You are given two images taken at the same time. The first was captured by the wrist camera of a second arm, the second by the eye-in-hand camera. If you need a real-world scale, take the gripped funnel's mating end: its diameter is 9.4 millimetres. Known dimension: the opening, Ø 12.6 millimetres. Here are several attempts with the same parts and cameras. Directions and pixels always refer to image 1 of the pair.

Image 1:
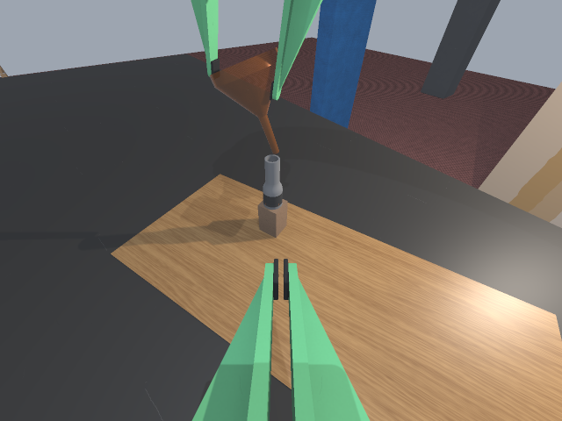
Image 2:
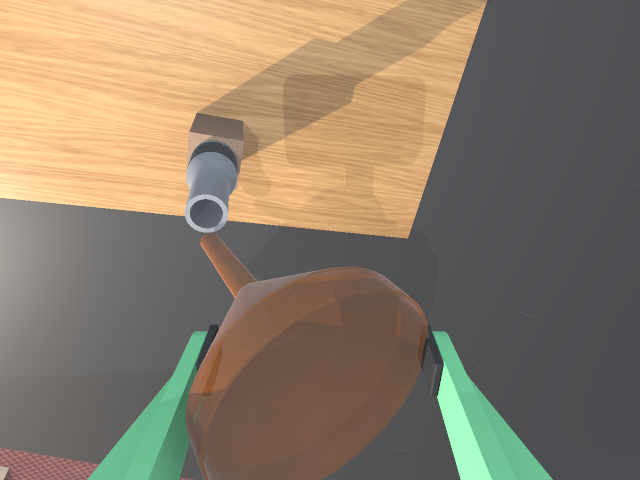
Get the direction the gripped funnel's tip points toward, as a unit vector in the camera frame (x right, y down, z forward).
[0.32, 0.77, 0.54]

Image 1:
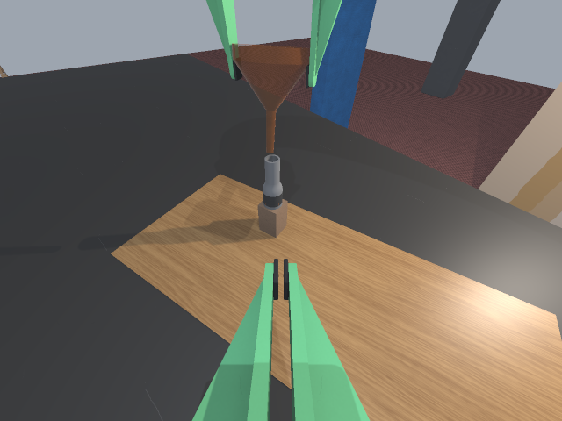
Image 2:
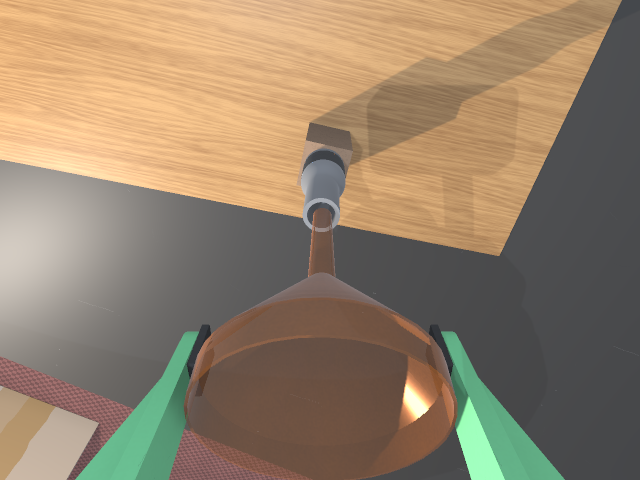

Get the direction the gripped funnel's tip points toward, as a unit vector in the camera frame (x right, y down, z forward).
[-0.05, 0.81, 0.58]

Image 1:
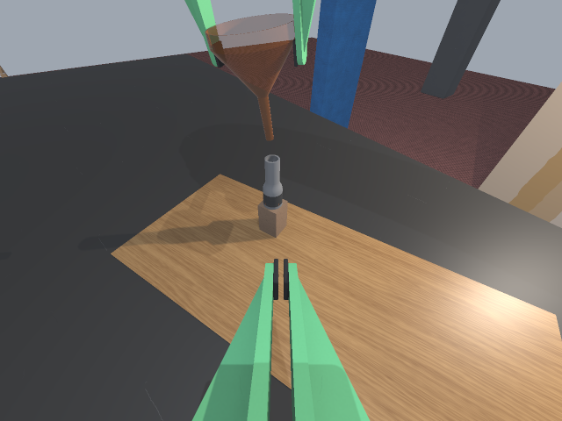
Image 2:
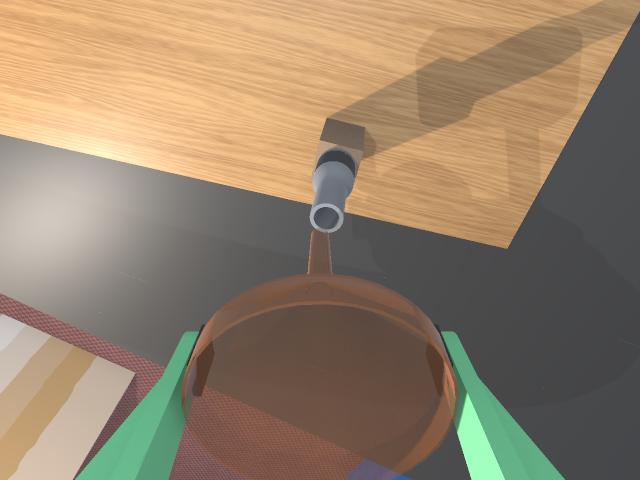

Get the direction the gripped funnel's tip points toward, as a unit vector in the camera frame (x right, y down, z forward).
[0.11, 0.68, 0.73]

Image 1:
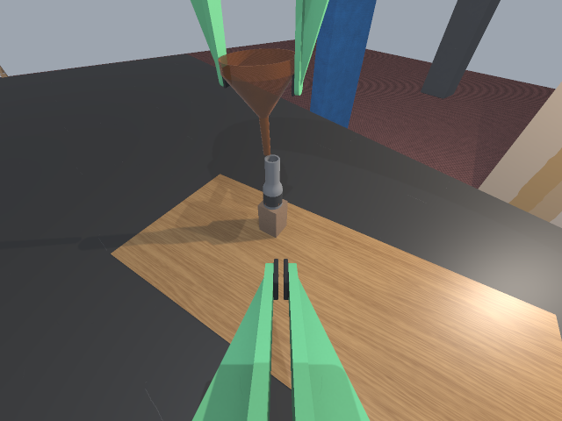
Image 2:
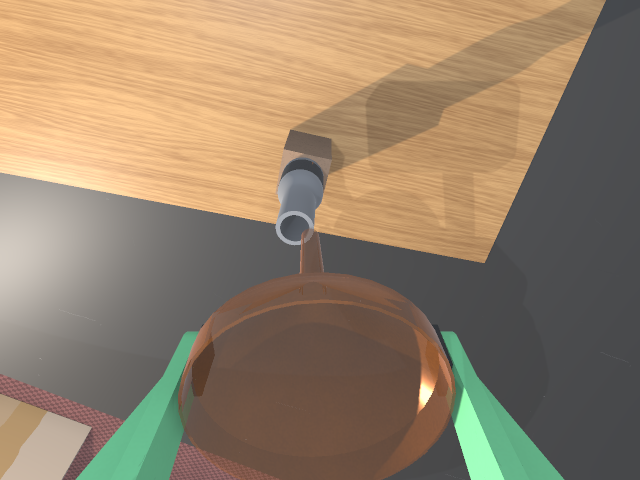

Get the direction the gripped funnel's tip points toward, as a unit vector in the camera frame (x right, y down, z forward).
[0.04, 0.72, 0.69]
